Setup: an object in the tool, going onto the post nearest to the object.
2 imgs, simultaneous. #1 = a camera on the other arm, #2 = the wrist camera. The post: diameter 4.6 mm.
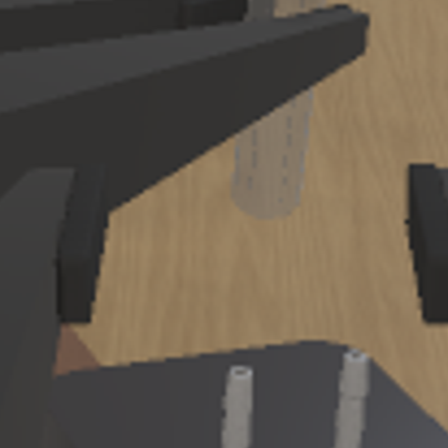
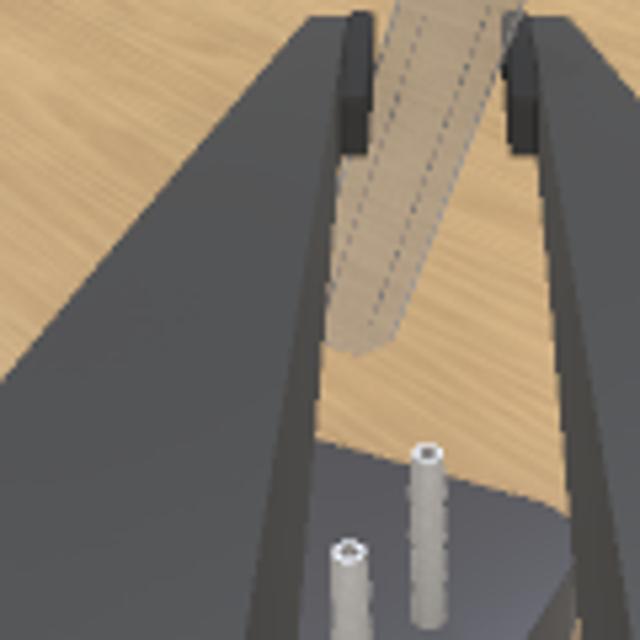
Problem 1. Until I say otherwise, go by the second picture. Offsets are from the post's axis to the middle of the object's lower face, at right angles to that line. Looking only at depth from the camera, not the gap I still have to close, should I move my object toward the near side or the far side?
Toward the near side.
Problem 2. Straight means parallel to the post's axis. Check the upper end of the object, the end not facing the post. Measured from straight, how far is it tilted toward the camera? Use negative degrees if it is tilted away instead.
19°
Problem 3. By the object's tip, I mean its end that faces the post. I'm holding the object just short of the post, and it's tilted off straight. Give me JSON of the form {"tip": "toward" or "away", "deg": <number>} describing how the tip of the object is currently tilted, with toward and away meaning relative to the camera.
{"tip": "away", "deg": 19}
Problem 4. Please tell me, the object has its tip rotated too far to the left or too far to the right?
Too far to the left.
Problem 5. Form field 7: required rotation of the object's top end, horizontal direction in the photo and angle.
Left, 14°
